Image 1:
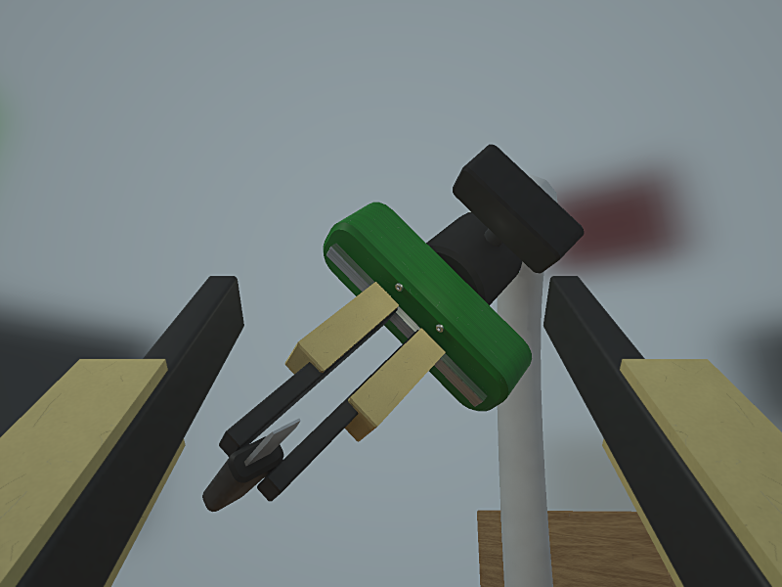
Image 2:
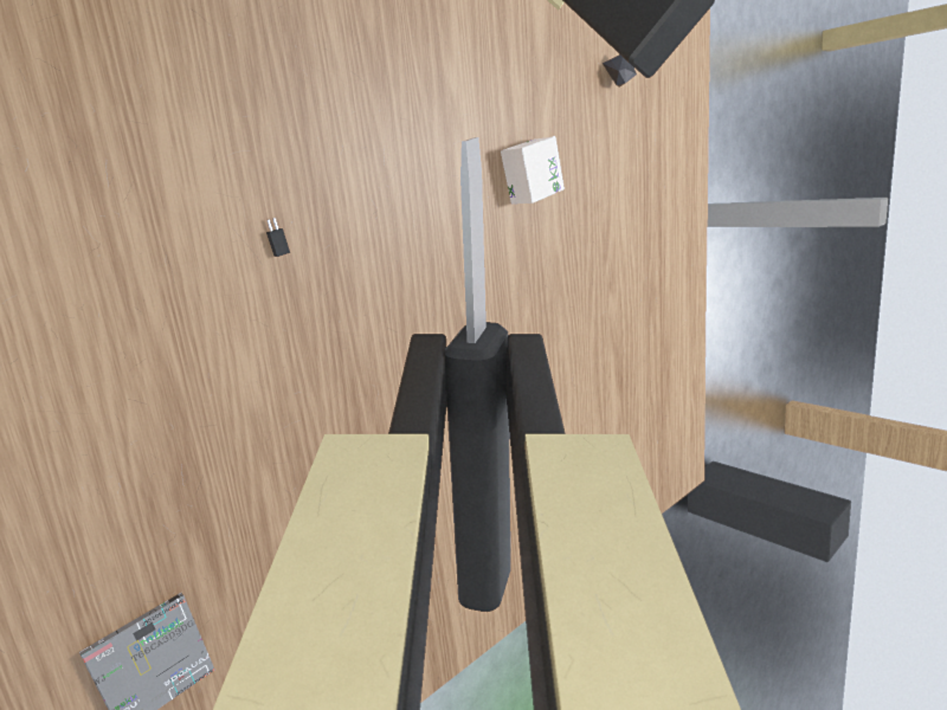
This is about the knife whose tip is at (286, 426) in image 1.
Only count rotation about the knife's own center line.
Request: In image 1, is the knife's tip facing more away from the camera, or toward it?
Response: toward
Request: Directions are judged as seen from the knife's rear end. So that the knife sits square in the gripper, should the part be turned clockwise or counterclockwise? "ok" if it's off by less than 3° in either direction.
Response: clockwise
